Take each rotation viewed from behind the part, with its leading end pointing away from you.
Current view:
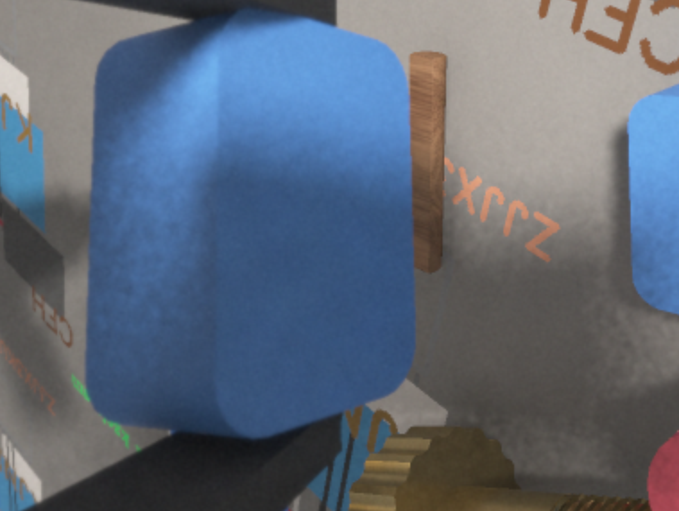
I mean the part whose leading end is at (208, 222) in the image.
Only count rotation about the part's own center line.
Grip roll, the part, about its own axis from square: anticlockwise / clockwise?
Clockwise
